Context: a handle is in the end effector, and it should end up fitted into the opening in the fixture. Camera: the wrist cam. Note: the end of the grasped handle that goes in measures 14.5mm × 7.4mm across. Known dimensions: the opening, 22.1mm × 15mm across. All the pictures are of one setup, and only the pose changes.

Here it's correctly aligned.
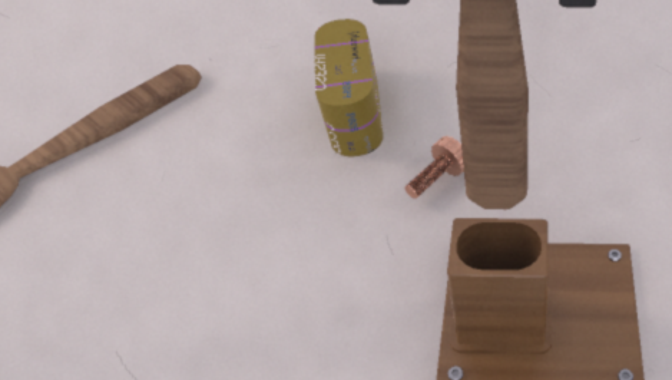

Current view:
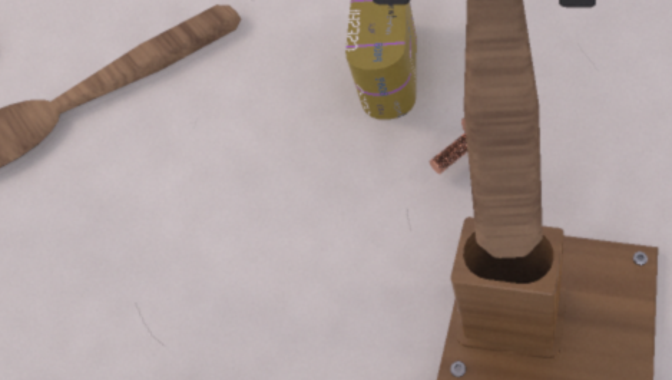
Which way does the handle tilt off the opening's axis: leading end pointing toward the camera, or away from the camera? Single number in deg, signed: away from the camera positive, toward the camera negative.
-21.4

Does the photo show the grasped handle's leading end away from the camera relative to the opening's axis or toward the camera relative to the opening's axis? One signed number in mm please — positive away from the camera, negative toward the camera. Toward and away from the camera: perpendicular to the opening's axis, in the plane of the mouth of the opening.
-6.5

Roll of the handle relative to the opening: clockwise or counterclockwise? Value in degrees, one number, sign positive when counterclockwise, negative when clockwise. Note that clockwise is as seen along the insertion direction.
+11.1

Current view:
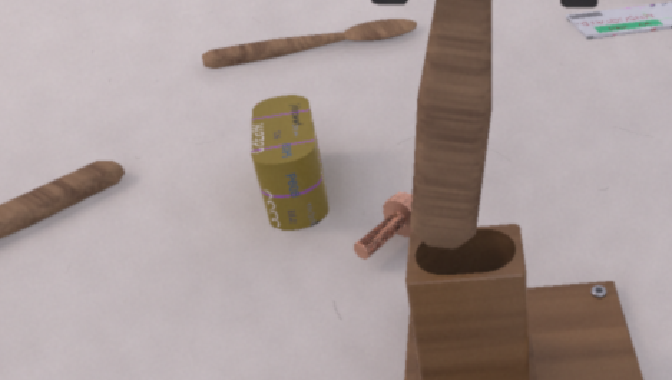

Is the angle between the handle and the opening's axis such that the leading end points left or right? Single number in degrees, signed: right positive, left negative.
-8.6

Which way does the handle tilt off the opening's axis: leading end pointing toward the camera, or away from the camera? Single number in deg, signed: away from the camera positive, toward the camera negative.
+5.0

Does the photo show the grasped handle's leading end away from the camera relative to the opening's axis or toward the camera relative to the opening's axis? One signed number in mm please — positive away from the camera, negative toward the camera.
+3.6

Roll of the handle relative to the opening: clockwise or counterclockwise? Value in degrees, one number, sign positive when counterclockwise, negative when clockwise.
-6.5

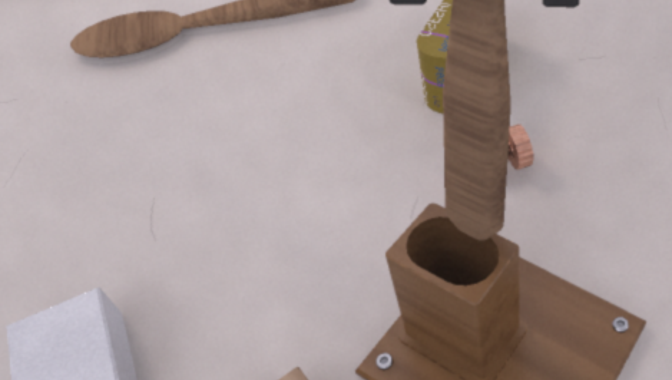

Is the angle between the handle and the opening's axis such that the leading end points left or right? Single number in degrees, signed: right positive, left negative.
-4.6

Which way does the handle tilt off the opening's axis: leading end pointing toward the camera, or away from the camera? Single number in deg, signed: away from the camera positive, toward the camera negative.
-7.5

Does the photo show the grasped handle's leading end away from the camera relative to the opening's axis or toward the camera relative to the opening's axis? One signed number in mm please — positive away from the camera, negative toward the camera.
+3.8

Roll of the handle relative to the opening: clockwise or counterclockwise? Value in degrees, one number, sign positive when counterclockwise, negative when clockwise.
-1.0

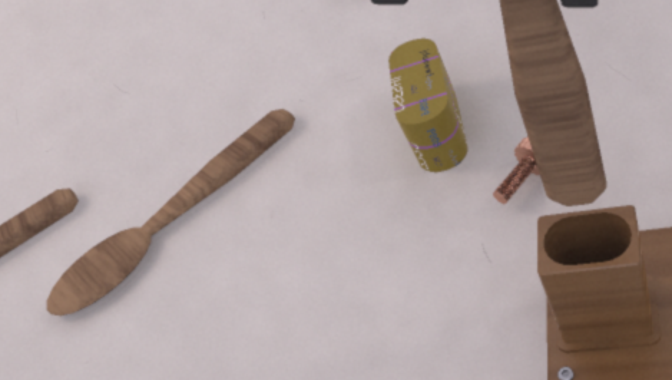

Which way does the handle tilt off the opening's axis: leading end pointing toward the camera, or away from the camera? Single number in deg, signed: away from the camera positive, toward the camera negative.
+0.4

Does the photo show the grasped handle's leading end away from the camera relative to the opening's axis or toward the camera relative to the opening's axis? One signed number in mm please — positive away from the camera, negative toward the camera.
+2.2

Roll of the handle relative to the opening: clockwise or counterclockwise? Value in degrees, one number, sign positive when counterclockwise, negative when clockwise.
0.0

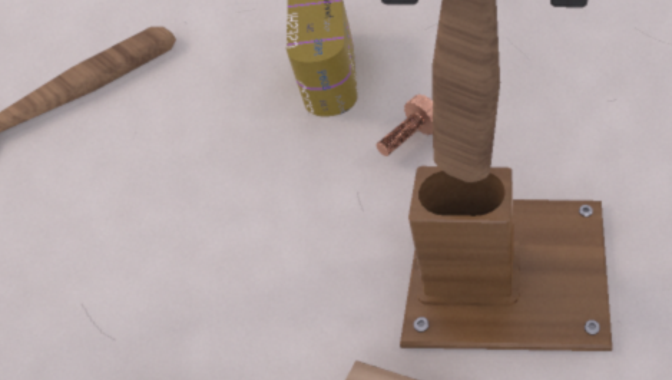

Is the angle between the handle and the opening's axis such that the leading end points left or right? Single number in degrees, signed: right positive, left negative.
-4.7

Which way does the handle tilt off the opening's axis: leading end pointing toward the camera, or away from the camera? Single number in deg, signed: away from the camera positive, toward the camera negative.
+8.4

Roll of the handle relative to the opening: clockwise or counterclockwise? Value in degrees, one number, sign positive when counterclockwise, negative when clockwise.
-20.2

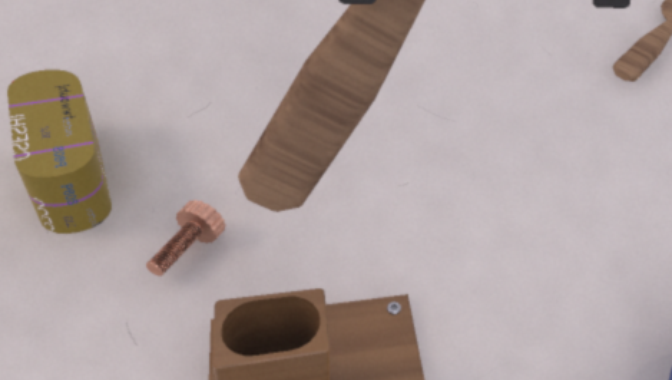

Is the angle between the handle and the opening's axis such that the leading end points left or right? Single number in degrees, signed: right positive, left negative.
-24.7

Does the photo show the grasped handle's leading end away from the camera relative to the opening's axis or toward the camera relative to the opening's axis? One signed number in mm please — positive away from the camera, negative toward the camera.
+9.6

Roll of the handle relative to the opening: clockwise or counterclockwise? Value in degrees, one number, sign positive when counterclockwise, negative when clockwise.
-17.4

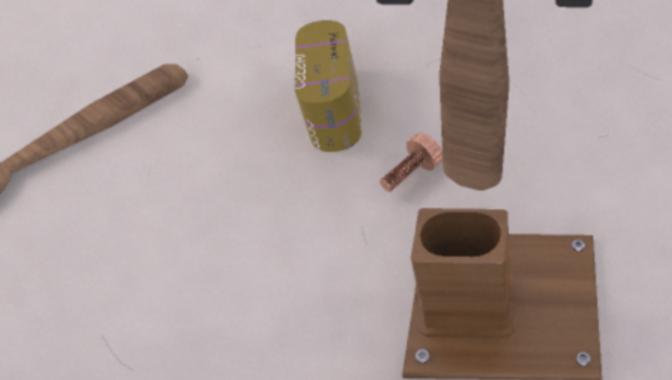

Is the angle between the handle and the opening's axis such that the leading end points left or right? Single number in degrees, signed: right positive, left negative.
-3.2

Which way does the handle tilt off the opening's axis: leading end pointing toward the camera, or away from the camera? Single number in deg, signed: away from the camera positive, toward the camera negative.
+6.3

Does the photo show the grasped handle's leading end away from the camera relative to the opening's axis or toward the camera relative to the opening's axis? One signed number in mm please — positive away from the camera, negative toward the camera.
-3.0

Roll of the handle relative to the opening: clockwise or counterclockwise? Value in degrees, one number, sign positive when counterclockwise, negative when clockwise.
-13.7
